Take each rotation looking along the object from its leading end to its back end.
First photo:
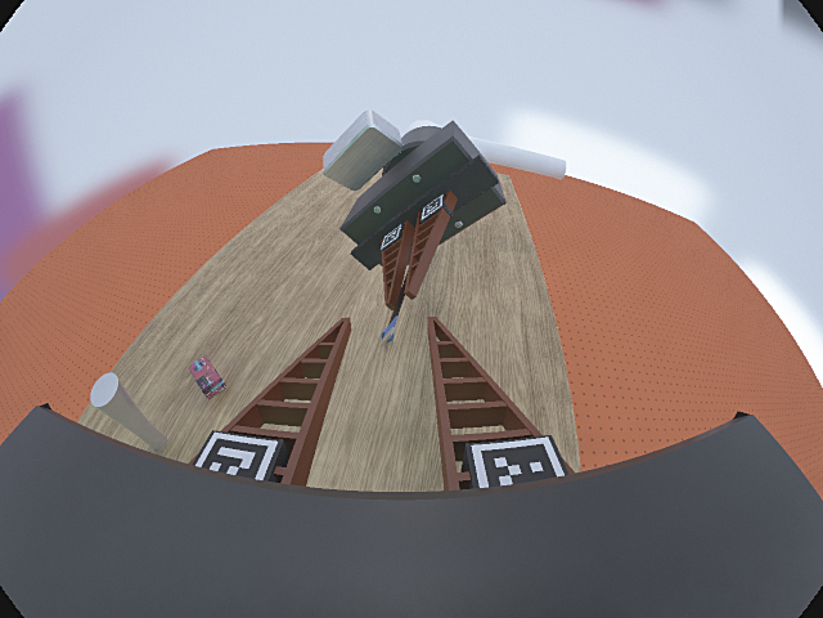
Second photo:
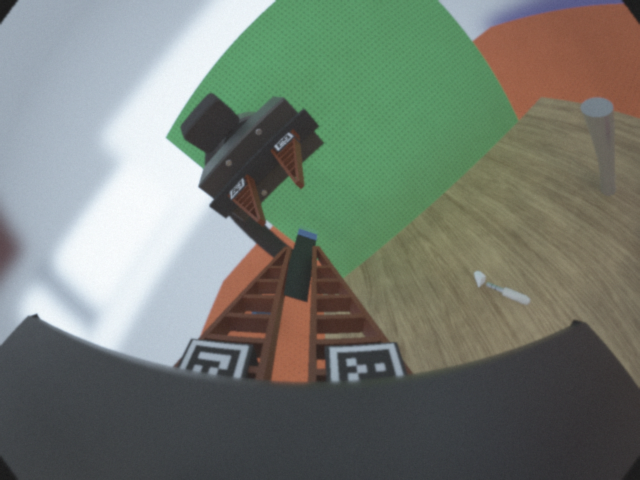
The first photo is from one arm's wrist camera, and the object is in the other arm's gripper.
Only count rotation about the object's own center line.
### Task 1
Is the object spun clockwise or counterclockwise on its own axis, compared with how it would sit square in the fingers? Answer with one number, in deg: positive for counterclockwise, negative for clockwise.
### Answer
20
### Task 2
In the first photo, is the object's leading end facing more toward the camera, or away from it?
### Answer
toward
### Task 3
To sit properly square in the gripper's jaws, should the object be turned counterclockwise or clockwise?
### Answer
clockwise
